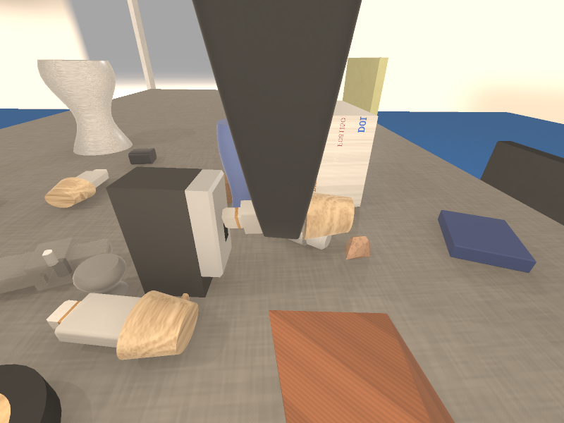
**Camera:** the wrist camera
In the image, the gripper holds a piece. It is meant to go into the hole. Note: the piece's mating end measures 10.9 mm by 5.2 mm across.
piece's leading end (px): (224, 218)
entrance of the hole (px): (225, 229)
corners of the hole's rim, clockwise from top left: (226, 215), (228, 235), (225, 242), (223, 222)
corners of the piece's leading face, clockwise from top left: (222, 209), (226, 219), (225, 227), (221, 217)
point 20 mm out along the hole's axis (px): (265, 230)
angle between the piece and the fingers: 90 degrees
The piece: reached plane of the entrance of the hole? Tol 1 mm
yes
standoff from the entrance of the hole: 1 mm
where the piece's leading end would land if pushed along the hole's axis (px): (222, 218)
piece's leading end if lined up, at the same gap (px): (227, 229)
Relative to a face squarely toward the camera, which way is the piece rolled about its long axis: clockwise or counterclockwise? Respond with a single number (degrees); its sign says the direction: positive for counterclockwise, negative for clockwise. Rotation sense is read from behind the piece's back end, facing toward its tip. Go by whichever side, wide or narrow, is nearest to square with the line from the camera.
-31
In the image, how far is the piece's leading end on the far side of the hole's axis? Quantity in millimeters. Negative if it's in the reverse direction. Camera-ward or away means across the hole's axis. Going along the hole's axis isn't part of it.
-7
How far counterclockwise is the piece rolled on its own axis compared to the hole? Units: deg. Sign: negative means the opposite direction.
27
